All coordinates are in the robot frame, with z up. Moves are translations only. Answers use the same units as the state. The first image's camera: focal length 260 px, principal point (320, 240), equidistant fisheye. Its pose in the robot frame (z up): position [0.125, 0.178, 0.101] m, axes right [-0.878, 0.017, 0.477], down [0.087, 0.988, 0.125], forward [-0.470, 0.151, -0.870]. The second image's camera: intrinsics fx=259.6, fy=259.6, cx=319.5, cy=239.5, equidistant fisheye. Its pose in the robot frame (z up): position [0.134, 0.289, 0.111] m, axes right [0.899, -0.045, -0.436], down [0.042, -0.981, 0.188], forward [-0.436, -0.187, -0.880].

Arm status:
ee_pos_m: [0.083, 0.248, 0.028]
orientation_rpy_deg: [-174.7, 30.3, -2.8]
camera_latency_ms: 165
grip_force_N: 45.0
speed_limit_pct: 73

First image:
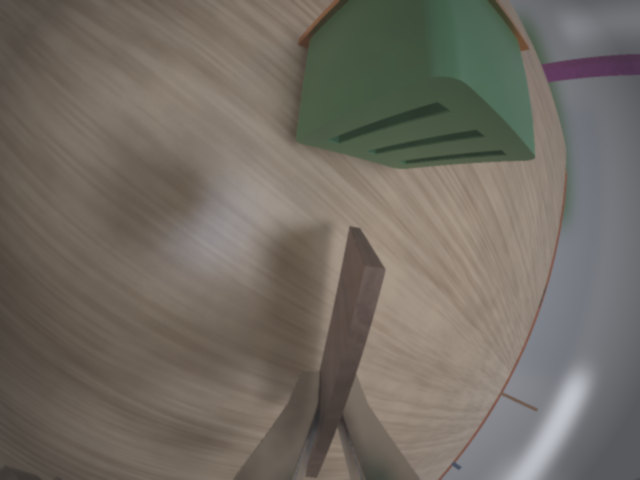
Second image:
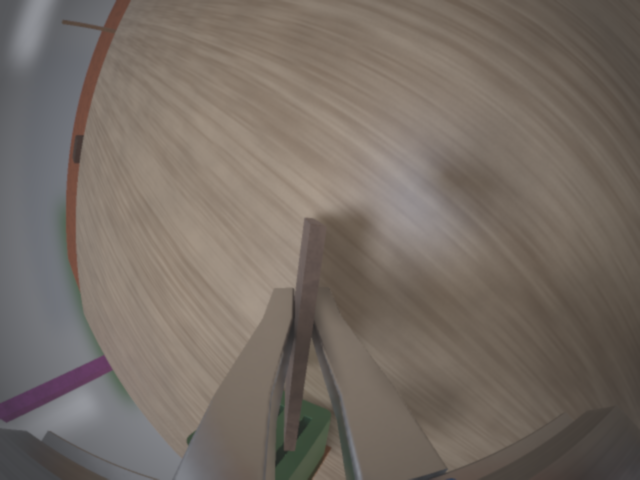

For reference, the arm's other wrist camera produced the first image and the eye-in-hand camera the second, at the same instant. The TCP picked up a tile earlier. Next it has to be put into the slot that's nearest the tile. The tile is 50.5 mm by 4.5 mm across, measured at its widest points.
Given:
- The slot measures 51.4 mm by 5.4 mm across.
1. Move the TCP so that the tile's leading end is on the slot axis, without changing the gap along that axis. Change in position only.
[-0.001, 0.000, 0.000]
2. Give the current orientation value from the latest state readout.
[-174.7, 30.3, -2.8]
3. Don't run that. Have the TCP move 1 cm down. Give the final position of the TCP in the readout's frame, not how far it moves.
[0.083, 0.248, 0.018]
